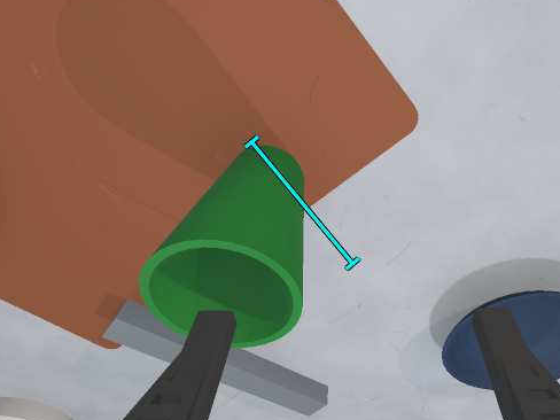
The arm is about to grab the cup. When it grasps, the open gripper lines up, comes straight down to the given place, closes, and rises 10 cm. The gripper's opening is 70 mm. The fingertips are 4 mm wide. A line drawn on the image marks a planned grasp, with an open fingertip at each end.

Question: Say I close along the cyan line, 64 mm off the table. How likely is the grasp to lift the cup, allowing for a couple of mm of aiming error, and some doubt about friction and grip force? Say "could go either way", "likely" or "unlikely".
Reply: unlikely
